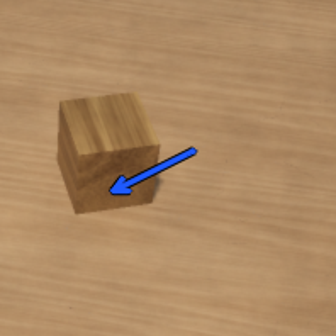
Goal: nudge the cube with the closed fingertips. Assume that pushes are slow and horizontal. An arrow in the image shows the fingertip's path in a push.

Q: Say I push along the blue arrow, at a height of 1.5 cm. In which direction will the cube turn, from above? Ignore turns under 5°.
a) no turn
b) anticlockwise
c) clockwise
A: c

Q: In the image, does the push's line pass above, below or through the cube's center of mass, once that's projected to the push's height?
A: Below it

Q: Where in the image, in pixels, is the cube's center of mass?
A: (106, 152)

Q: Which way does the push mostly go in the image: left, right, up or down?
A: left

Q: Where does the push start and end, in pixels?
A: From (193, 151) to (113, 190)
